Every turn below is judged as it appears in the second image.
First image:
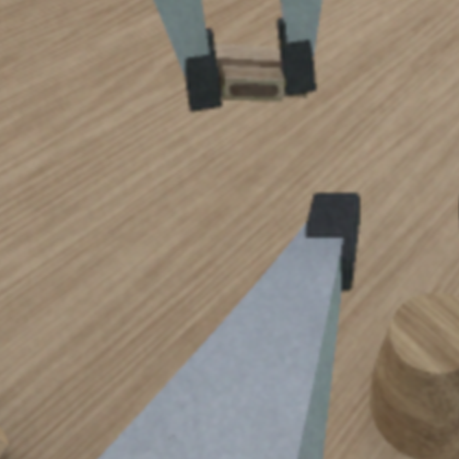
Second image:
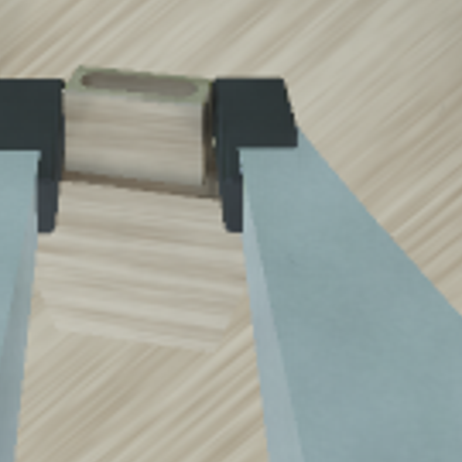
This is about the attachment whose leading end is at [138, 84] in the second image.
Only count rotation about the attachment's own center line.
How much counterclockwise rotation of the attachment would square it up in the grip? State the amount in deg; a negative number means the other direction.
12
